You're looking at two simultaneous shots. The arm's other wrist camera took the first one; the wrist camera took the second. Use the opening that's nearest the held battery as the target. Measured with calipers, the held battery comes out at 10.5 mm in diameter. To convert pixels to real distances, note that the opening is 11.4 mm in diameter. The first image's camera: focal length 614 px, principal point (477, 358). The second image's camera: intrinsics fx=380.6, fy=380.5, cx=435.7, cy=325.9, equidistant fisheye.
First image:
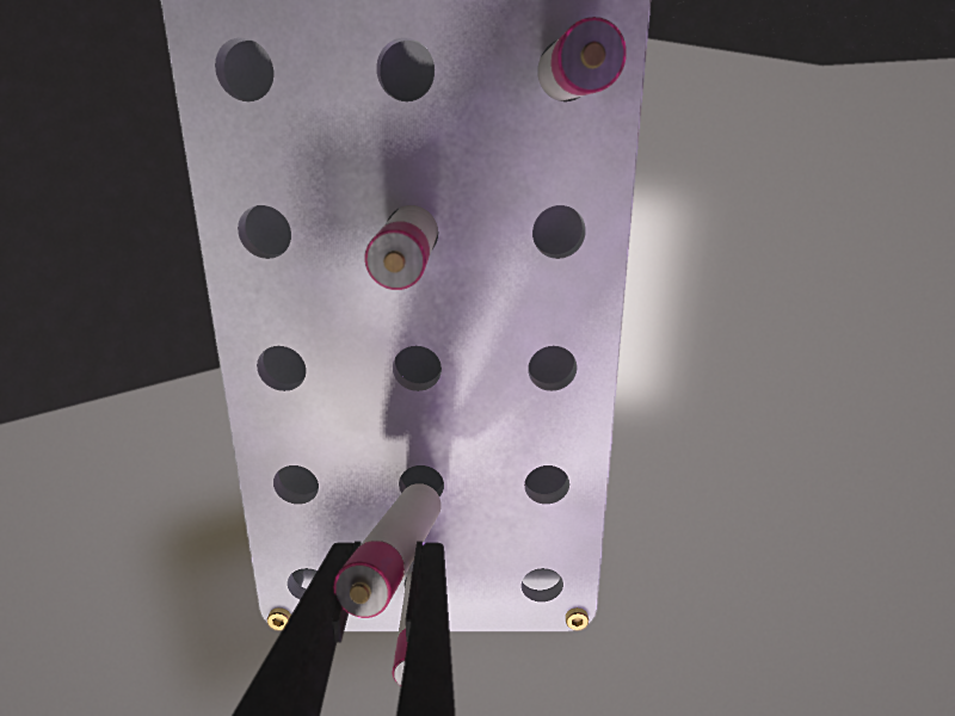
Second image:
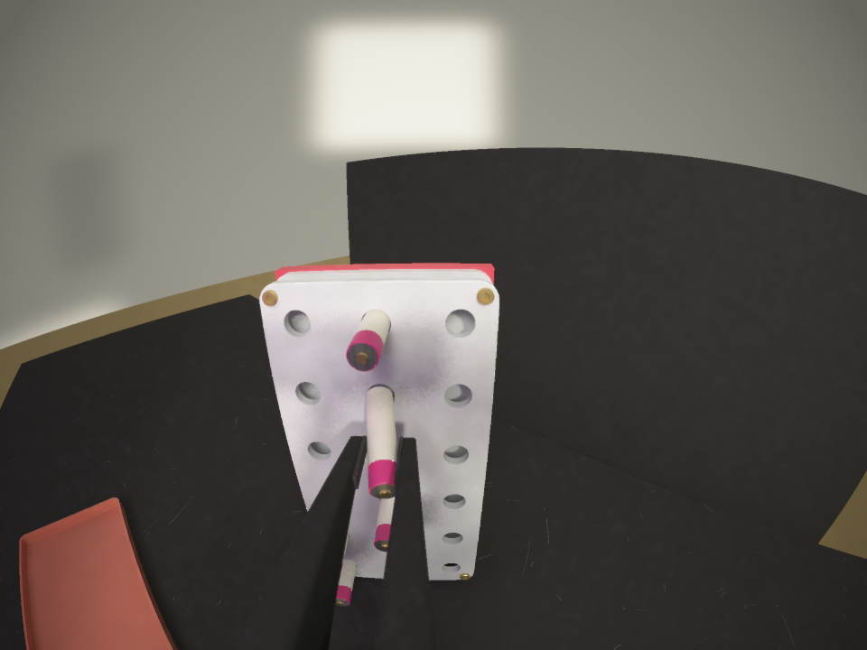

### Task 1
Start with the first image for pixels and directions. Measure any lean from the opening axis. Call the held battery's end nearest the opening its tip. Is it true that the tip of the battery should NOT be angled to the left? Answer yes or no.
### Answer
no
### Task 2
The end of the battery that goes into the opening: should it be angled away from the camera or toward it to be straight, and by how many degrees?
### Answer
Toward the camera, 13°
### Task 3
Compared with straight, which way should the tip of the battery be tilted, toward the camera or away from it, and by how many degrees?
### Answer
Toward the camera, 13°
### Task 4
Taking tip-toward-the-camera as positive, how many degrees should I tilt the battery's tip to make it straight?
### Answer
13 degrees
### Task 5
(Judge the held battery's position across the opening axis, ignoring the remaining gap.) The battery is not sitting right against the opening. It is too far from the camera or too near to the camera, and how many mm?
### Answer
Too far from the camera, by 2.7 mm.
